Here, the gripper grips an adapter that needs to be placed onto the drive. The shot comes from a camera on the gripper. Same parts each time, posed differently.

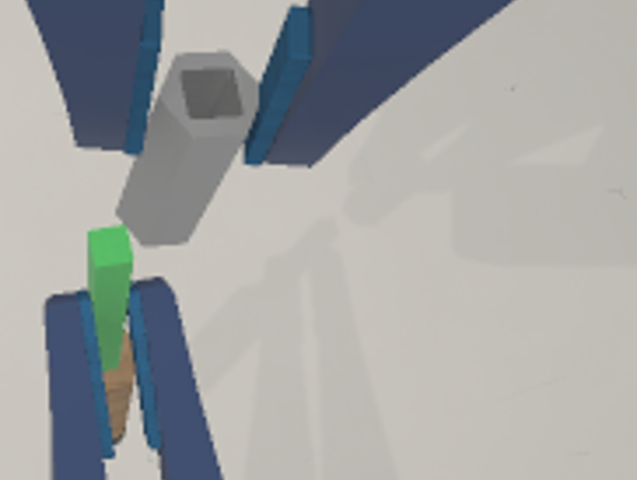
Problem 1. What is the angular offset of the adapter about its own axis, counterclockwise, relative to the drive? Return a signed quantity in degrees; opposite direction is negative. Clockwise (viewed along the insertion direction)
-3

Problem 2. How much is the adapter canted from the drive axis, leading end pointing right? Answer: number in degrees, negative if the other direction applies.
-6

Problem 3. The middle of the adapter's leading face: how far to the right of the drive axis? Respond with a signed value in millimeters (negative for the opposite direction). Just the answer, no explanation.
6.5

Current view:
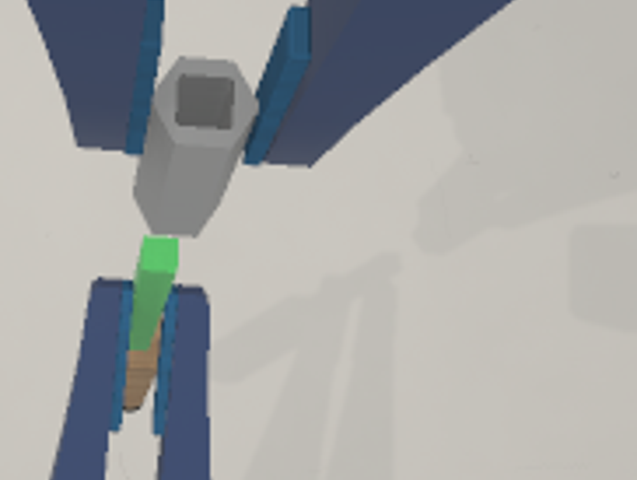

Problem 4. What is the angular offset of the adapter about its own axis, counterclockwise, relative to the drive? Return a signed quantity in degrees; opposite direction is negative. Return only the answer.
0

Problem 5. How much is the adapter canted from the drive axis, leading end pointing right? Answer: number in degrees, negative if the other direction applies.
0

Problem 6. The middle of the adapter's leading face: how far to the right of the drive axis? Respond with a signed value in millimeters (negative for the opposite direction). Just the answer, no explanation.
0.0

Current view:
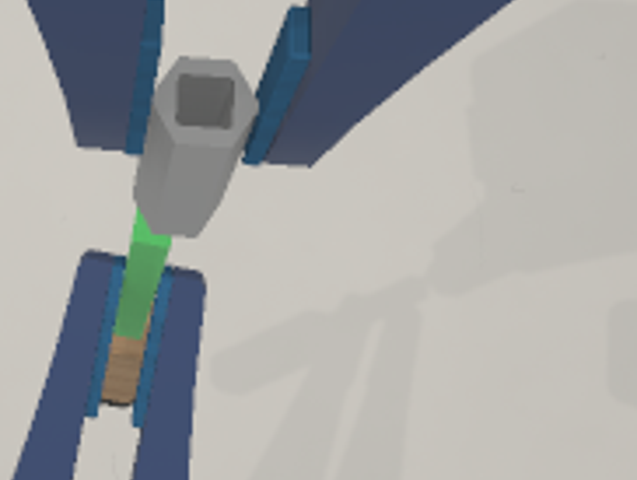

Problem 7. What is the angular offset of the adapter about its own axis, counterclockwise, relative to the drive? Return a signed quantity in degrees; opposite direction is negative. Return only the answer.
6

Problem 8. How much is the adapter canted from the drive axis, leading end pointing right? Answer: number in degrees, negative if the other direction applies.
0

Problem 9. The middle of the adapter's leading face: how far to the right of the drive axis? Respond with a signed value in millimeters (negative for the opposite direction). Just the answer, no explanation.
2.2

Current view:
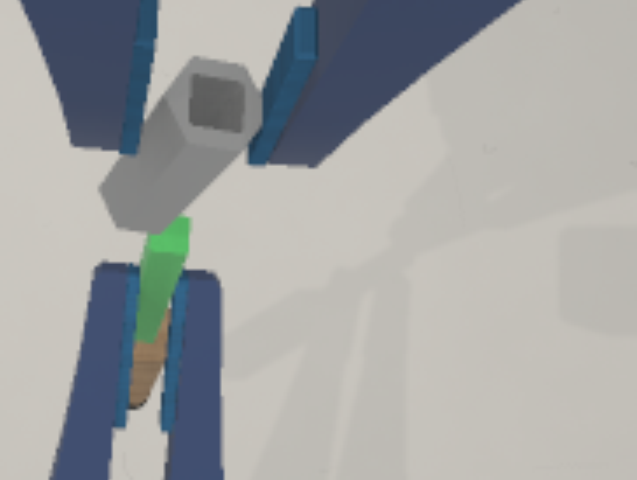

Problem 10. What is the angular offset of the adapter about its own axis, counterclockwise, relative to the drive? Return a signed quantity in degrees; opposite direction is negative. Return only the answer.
0

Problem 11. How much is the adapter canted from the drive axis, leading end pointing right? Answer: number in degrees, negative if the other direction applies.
-11

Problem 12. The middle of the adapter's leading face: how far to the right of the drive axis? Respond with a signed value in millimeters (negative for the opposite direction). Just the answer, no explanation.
-5.8

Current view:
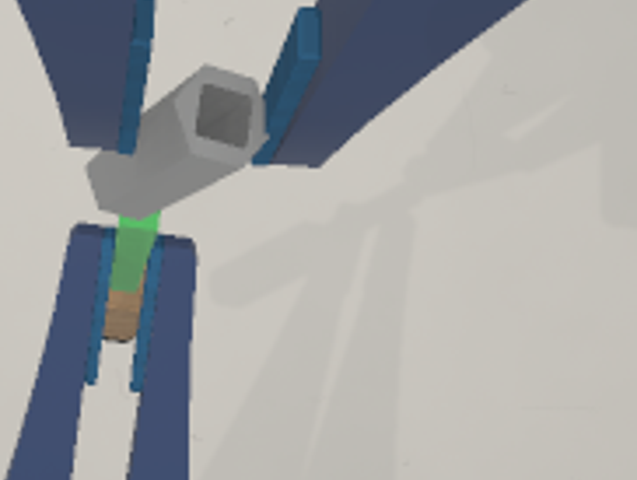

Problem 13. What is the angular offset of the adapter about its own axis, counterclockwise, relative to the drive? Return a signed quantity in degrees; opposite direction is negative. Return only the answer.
-3

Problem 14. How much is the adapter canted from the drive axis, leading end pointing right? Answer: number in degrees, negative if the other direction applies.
-17

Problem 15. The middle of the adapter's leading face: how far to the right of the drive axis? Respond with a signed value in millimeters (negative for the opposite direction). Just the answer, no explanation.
-2.8

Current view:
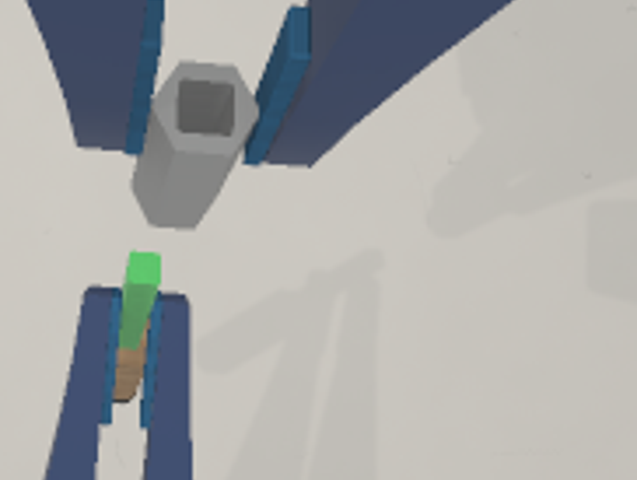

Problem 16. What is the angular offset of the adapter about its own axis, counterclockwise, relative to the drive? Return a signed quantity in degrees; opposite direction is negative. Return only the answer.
0

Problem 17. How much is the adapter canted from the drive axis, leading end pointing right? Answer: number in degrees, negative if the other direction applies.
-1

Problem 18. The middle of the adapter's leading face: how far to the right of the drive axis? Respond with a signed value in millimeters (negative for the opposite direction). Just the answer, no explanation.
1.2

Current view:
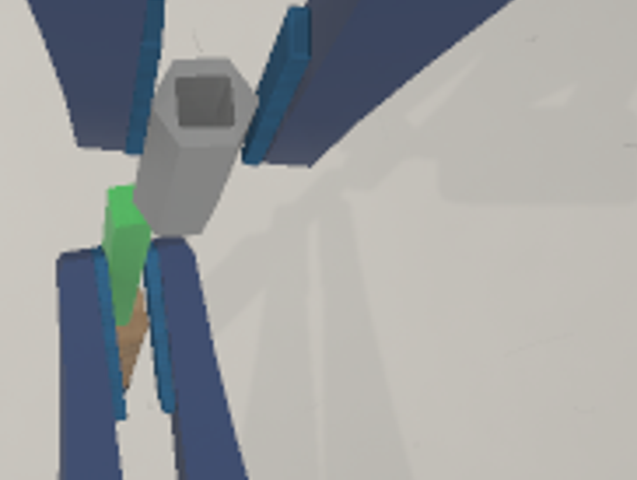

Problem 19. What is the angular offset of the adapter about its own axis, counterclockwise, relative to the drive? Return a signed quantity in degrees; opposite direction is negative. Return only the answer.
-7

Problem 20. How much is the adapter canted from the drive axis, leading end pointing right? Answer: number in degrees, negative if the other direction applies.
0

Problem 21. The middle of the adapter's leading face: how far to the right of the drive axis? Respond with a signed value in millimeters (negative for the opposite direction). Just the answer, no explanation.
6.3
